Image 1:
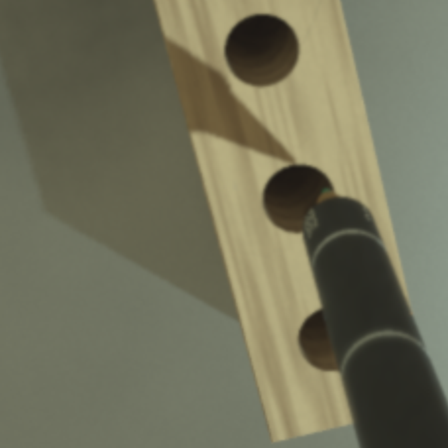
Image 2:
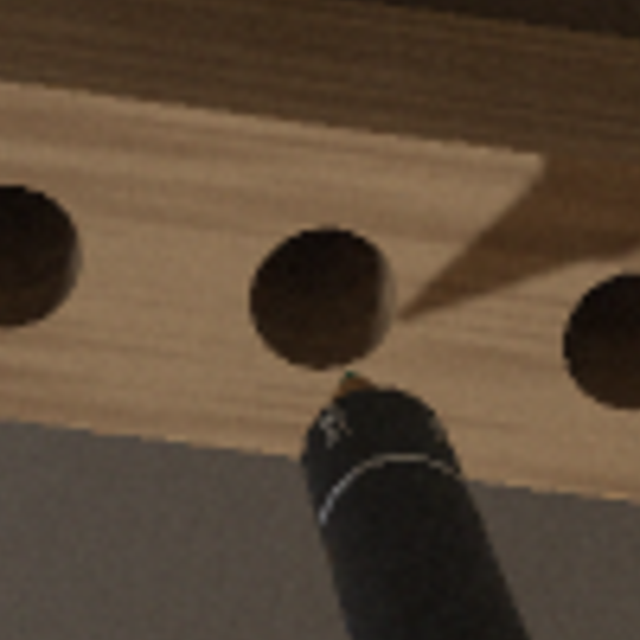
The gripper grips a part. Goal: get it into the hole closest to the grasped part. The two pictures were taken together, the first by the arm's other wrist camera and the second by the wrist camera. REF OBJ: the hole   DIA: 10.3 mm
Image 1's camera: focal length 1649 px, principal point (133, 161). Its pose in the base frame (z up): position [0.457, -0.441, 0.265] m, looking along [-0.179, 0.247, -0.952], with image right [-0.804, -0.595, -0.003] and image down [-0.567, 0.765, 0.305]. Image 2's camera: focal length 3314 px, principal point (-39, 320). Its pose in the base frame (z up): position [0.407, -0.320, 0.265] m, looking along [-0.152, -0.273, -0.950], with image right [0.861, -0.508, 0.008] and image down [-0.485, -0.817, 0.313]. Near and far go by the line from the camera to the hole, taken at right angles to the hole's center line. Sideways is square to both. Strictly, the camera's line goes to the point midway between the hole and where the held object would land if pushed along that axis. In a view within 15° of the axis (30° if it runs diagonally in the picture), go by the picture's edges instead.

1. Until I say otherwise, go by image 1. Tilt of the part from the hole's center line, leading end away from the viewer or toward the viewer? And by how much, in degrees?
0°

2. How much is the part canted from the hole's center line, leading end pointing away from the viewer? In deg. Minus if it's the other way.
0

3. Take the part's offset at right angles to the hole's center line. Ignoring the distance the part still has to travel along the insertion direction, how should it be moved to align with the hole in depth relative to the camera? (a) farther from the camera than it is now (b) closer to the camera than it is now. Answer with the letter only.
a

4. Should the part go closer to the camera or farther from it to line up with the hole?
Farther
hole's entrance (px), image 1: (298, 198)
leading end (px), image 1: (325, 191)
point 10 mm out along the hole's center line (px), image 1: (305, 223)
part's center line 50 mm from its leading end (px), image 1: (377, 344)
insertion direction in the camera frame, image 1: [0.00, -0.30, 0.95]
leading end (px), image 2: (349, 377)
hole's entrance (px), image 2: (324, 299)
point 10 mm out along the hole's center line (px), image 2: (341, 346)
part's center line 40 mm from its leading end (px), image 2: (428, 611)
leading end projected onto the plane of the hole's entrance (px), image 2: (340, 354)
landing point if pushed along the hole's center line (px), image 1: (321, 180)

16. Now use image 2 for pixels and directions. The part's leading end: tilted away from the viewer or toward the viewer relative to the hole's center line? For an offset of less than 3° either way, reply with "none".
none

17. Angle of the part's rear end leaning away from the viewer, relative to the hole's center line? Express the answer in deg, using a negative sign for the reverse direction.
0
